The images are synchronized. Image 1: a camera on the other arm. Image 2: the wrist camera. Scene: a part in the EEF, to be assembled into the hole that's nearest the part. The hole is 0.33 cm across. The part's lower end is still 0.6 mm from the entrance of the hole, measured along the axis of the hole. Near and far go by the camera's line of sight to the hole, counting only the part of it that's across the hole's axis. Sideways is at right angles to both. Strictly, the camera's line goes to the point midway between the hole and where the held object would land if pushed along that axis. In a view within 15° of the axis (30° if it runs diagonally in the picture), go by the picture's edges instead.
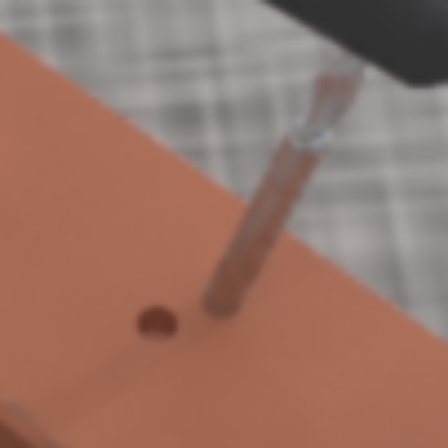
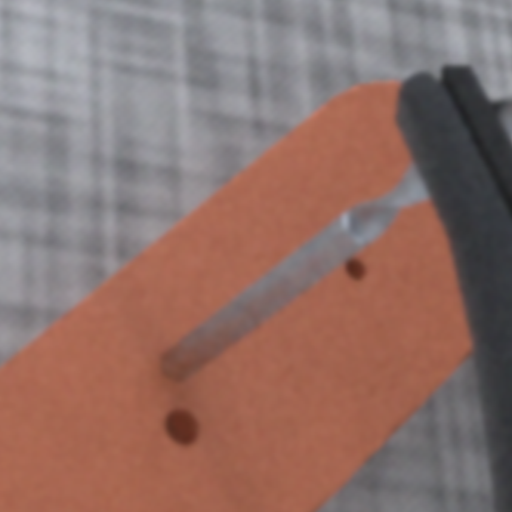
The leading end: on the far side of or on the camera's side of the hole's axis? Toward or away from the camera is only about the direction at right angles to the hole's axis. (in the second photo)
Far side
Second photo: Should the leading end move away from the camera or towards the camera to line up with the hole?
Towards
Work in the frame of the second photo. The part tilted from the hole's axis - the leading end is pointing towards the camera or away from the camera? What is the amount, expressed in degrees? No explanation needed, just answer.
Towards, 12°
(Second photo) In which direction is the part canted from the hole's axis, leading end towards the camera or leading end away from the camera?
Towards
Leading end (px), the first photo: (219, 303)
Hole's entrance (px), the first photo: (157, 323)
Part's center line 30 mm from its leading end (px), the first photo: (330, 95)
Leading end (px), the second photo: (172, 368)
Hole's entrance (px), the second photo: (182, 426)
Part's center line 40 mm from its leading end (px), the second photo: (484, 131)
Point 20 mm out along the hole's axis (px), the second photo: (294, 348)
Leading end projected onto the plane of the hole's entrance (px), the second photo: (169, 370)
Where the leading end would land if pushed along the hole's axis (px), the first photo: (218, 308)
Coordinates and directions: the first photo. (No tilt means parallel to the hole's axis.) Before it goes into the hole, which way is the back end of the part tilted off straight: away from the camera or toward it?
The back end is tilted 8° toward the camera.
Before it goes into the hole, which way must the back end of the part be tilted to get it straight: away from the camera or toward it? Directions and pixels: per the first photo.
The back end must be tilted 8° away from the camera.
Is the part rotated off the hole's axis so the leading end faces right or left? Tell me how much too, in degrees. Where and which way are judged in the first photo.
Left, 10°
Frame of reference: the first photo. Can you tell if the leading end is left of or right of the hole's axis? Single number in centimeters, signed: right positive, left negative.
0.5
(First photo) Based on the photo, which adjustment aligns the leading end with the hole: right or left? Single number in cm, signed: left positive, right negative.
0.5
